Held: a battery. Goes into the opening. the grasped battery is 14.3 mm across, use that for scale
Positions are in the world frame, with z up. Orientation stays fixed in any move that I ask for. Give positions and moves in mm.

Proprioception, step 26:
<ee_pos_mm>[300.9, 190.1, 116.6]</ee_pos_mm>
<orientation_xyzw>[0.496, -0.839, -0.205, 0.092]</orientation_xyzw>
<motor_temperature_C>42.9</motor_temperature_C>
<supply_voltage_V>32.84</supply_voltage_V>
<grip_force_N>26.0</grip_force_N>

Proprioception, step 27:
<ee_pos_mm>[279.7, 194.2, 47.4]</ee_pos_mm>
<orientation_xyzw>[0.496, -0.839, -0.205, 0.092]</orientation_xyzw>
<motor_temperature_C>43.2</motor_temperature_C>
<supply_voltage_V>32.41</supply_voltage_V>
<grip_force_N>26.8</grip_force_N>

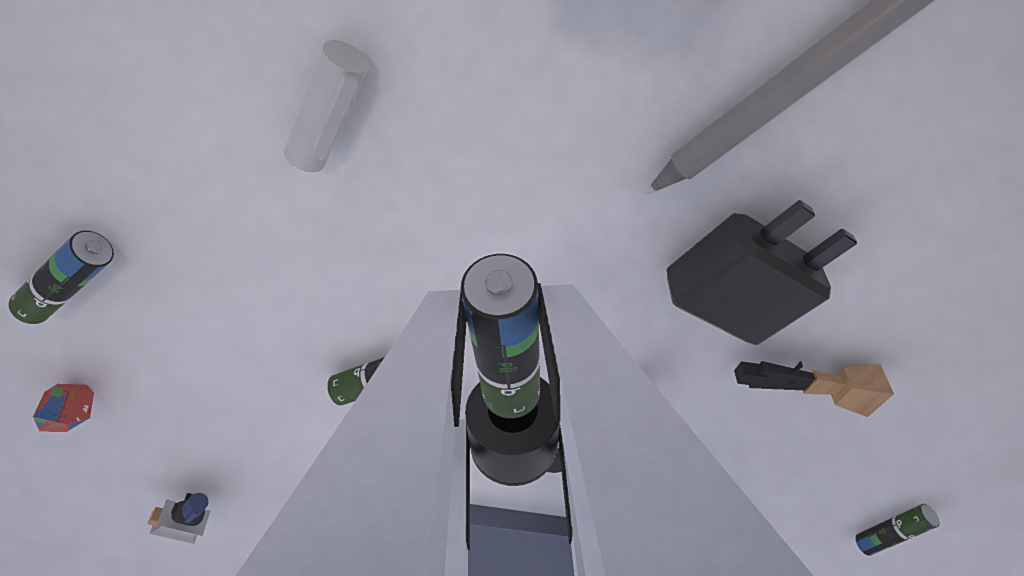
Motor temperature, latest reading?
43.2 C
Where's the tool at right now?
[279.7, 194.2, 47.4]
